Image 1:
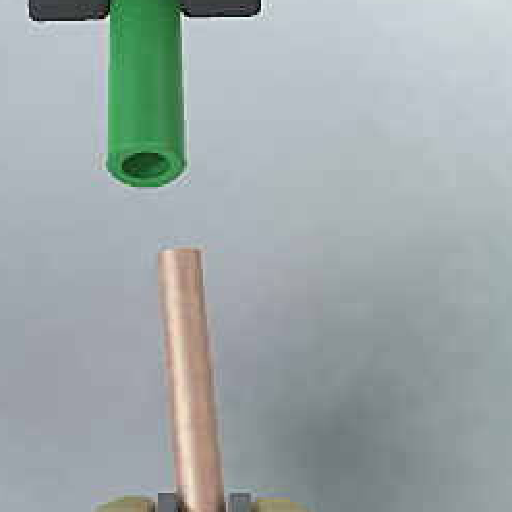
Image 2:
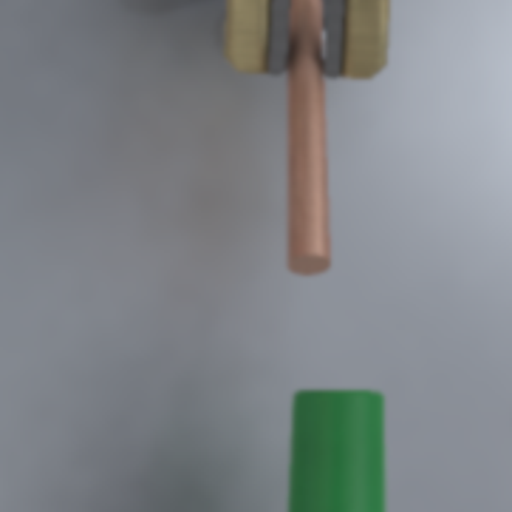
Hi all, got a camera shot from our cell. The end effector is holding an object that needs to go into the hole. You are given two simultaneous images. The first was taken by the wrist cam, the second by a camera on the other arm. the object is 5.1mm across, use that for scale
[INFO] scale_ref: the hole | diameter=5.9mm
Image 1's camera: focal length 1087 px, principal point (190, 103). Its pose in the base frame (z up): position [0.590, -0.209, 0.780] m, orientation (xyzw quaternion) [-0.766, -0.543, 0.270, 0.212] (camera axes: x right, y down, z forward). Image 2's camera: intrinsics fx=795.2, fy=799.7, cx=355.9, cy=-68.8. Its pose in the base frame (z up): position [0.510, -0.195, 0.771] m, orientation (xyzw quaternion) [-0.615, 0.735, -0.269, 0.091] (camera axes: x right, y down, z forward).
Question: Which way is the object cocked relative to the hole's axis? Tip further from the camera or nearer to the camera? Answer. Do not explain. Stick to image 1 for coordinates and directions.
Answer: nearer
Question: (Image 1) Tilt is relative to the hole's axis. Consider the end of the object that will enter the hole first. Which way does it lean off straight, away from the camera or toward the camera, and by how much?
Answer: Toward the camera, 16°
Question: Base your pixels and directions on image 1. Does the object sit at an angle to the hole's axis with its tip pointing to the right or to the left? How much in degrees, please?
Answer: 4° left
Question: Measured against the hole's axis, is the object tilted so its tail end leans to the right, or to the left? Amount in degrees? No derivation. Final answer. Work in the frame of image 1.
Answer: 4° right
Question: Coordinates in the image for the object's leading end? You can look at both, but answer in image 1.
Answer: (178, 254)
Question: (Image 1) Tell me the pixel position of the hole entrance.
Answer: (146, 167)
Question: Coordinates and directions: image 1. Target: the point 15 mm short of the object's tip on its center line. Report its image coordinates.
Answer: (190, 387)
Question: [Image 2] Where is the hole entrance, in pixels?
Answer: (338, 391)
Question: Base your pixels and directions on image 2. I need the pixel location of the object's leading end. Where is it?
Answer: (308, 265)
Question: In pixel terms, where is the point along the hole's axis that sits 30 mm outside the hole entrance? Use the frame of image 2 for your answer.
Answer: (343, 117)
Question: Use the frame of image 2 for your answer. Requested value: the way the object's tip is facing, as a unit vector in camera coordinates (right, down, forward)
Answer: [0.06, 0.66, -0.75]
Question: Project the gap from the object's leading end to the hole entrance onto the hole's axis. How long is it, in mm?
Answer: 12 mm
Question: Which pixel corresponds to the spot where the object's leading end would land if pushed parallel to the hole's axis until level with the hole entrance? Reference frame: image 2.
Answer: (303, 391)
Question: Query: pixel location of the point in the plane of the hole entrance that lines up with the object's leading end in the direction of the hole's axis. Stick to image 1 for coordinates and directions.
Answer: (176, 164)
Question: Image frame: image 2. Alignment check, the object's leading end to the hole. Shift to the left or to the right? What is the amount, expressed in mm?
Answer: 4 mm right
